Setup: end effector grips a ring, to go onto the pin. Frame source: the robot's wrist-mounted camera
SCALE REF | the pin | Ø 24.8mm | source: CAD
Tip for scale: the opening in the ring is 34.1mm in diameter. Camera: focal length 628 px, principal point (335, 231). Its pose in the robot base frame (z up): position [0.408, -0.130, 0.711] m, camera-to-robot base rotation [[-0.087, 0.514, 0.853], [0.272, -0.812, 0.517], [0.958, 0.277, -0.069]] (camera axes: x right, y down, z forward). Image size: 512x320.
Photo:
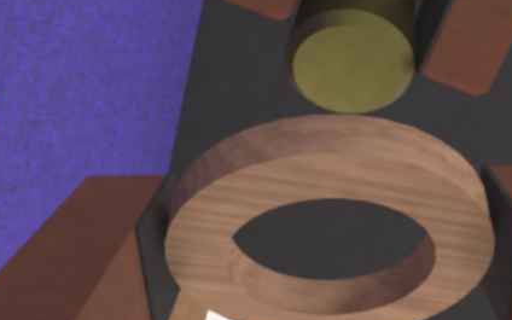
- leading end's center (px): (329, 227)
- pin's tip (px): (347, 72)
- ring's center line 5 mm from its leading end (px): (330, 251)
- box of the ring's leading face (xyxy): [171, 113, 485, 303]
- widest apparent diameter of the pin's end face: 110 px
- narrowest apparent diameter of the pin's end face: 86 px
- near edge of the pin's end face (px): (353, 26)
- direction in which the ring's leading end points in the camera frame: [-0.03, -0.81, 0.59]
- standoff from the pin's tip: 31.1 mm
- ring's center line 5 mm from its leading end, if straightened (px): (326, 252)
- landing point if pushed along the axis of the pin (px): (344, 99)

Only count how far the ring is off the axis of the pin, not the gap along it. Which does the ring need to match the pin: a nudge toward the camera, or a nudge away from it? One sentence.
It needs a nudge toward the camera.

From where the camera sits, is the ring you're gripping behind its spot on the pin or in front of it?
Behind

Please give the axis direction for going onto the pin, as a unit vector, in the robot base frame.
[0.07, 0.98, -0.18]

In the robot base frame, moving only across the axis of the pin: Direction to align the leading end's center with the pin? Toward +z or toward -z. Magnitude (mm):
-z, 0.1 mm

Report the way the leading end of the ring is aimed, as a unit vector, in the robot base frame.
[0.09, 0.95, -0.29]

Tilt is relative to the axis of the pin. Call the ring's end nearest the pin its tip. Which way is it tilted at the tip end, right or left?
left

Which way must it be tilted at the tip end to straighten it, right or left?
right

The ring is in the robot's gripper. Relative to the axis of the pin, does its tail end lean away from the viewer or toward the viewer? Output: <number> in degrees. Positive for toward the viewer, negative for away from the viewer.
1

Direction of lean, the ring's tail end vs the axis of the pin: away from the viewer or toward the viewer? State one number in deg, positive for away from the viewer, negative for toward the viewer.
-1
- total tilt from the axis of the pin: 7 degrees
